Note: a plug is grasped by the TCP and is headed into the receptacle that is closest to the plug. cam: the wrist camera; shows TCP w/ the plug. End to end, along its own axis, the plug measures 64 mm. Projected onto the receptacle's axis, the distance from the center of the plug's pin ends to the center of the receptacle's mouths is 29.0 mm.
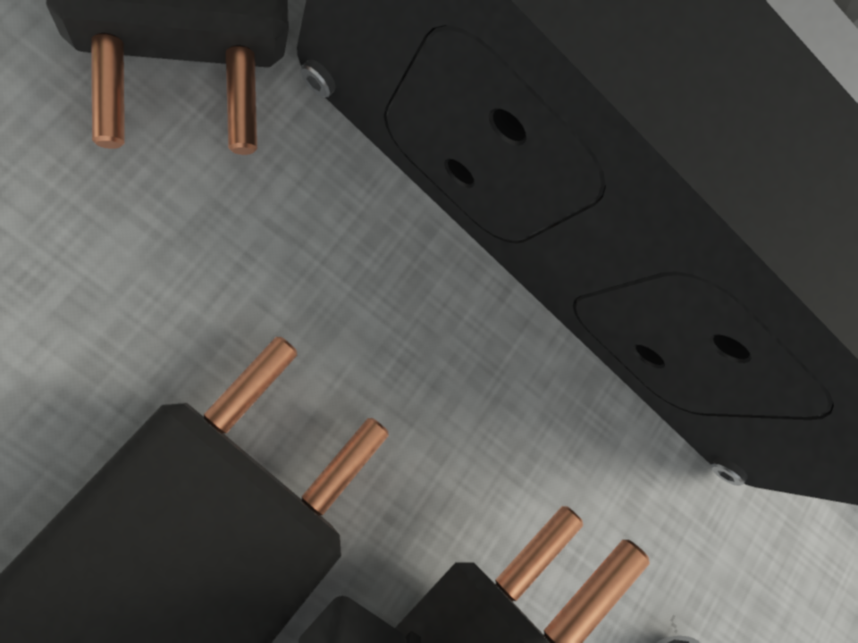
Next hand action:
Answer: Tilt the plug's rear end 7° right and 2° towards the camera, pivoting on its tip. Move the plug 4 mm left and 3 mm towards the camera. Then guide it straight in.
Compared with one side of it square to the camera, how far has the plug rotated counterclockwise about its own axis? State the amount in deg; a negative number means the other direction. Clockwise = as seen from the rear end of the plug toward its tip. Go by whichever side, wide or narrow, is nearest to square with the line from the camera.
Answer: -30
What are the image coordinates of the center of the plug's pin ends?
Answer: (603, 529)
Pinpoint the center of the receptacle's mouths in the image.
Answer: (685, 353)
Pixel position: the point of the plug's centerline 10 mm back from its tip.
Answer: (556, 582)
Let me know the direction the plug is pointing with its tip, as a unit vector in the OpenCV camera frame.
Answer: [0.70, -0.69, 0.19]
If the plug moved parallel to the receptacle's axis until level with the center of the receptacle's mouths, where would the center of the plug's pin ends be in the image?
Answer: (706, 376)
